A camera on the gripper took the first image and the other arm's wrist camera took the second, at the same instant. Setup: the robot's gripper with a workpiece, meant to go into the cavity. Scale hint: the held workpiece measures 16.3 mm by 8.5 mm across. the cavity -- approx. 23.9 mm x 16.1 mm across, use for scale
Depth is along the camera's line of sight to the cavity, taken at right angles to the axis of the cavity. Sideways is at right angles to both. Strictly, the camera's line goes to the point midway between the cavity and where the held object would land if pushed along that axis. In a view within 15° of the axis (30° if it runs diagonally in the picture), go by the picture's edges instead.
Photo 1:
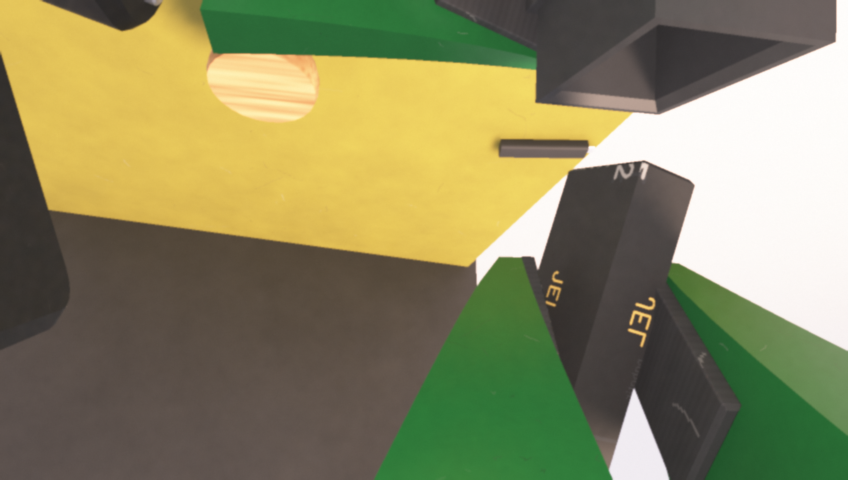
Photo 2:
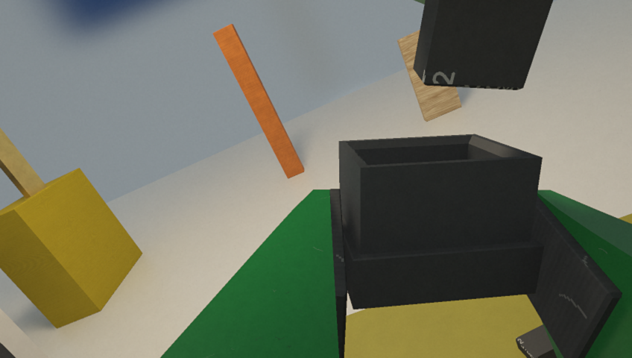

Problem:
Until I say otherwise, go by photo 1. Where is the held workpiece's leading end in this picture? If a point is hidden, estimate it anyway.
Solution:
(627, 173)
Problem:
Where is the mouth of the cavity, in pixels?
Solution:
(657, 78)
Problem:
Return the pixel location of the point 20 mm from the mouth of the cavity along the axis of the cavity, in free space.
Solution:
(653, 232)
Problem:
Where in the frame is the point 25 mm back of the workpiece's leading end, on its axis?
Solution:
(575, 344)
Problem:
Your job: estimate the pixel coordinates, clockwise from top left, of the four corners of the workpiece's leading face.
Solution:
(575, 168), (644, 159), (689, 179), (613, 184)
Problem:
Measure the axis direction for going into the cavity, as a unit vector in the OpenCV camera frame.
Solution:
[0.04, -1.00, 0.03]
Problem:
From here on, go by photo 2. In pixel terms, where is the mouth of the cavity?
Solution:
(427, 148)
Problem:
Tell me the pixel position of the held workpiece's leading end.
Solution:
(464, 81)
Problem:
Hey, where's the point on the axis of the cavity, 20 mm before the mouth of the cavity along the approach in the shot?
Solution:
(433, 29)
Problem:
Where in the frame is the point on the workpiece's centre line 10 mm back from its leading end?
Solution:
(480, 19)
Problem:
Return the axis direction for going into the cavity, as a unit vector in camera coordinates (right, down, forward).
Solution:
[0.03, 0.96, 0.29]
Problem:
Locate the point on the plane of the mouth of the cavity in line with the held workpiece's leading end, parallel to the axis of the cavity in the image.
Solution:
(459, 146)
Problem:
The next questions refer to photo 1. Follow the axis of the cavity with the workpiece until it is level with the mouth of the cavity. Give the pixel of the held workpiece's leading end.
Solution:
(629, 92)
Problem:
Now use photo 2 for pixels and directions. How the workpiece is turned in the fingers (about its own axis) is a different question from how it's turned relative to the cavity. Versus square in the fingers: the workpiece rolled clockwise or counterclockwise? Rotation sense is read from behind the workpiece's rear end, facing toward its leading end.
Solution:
clockwise
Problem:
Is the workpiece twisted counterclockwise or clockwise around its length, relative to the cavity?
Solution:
clockwise
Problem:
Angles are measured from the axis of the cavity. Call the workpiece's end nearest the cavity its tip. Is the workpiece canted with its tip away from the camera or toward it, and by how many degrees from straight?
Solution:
Tip away from the camera, 13°
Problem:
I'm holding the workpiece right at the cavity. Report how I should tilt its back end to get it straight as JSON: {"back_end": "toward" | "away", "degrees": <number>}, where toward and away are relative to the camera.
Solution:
{"back_end": "away", "degrees": 13}
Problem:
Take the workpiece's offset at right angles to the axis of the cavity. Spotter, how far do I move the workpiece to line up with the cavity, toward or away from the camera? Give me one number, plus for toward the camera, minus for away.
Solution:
+2 mm
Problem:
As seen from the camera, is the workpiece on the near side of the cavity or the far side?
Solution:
far
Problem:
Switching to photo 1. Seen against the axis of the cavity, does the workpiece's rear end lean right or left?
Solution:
left
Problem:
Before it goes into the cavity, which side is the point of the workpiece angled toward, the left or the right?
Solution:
It's angled toward the right.
